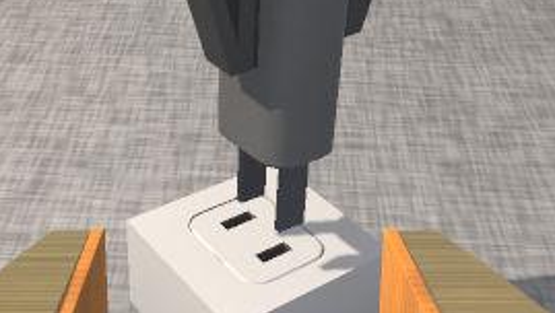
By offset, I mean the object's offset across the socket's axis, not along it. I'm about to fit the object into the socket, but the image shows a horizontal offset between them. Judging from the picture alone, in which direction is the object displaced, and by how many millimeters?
Right, 3 mm.
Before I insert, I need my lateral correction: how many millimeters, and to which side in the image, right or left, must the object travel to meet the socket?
3 mm, left
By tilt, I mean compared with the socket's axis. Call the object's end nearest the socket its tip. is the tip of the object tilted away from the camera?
no
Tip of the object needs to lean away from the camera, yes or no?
Yes
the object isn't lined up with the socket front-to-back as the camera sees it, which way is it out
forward, toward the camera
